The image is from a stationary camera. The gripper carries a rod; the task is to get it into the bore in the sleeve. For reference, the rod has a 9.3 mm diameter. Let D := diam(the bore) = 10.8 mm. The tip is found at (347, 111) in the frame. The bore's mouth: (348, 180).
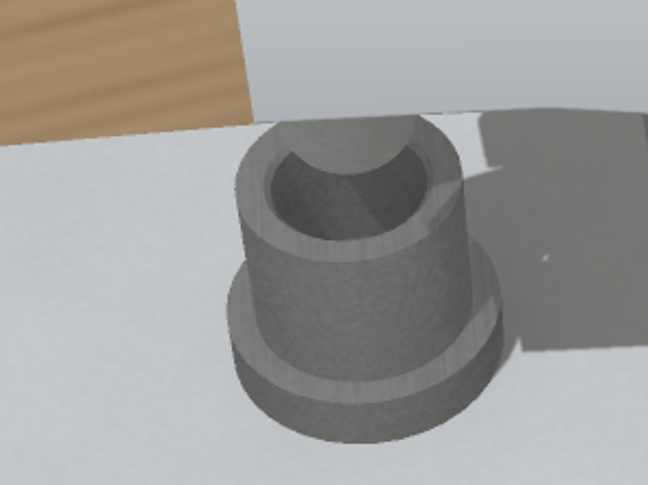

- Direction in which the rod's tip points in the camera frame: [-0.04, 0.32, 0.95]
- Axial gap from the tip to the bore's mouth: 0.0065 m
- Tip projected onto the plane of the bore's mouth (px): (355, 180)
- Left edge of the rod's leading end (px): (278, 119)
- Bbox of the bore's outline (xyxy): [270, 125, 426, 236]

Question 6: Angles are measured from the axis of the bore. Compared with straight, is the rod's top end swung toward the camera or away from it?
The top end is swung toward the camera.
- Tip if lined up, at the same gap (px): (339, 111)
